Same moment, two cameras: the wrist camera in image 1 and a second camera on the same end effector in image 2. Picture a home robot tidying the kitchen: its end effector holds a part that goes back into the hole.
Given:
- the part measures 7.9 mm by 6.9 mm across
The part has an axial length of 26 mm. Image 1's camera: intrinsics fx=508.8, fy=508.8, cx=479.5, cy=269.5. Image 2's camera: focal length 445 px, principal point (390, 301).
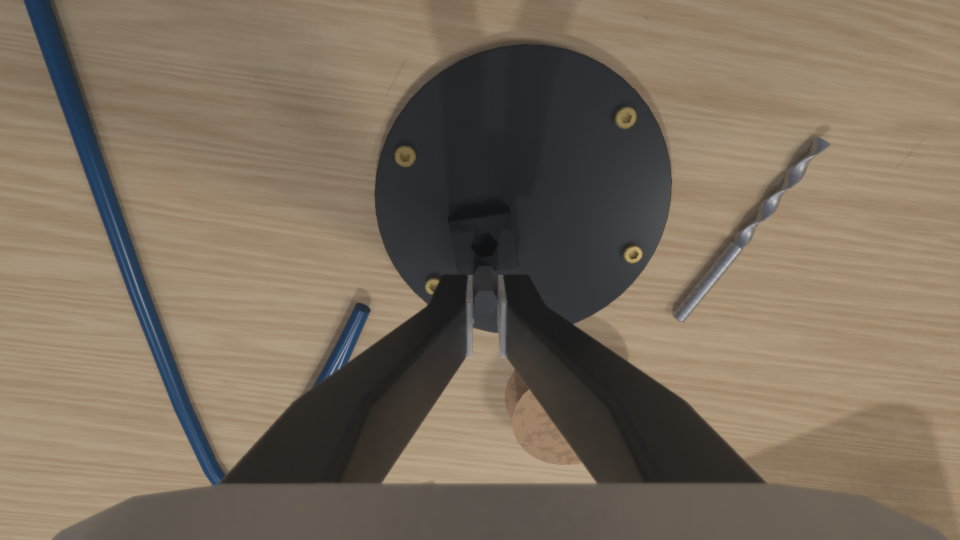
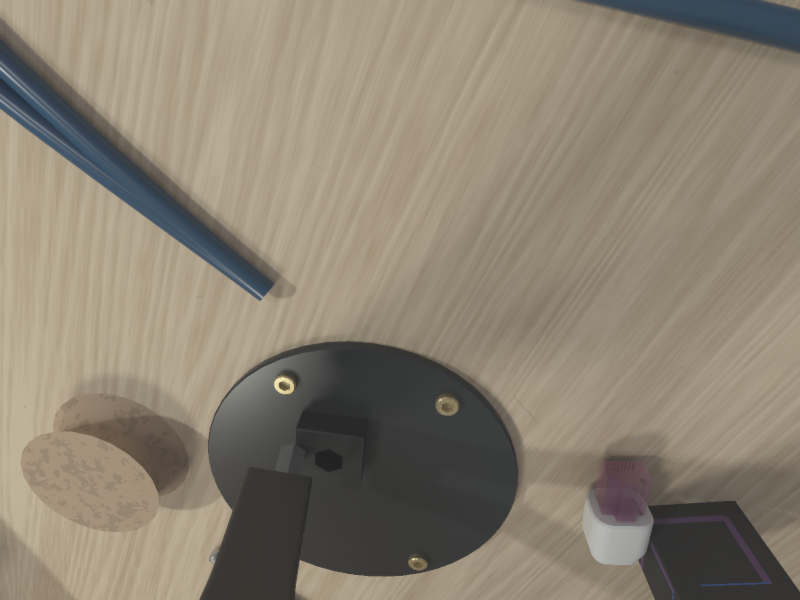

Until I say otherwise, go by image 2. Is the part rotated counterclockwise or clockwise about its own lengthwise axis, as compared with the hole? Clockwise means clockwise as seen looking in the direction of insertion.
clockwise
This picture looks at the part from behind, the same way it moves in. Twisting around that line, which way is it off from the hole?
Clockwise.
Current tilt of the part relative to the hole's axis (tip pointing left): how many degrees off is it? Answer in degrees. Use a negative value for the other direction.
6
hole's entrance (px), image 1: (484, 245)
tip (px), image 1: (484, 275)
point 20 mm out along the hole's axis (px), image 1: (486, 269)
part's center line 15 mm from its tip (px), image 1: (485, 290)
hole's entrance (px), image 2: (328, 460)
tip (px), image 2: (292, 453)
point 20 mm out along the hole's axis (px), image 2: (311, 521)
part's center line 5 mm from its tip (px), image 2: (289, 467)
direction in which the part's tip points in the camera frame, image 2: [-0.02, -0.45, 0.89]
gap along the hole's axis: 0.6 mm
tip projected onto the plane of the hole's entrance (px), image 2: (292, 452)
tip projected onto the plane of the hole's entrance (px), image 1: (484, 275)
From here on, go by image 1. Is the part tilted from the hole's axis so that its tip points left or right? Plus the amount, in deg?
right, 1 degree
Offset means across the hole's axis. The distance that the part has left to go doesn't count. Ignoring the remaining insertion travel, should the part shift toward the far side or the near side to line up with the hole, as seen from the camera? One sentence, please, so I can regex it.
It should shift toward the near side.
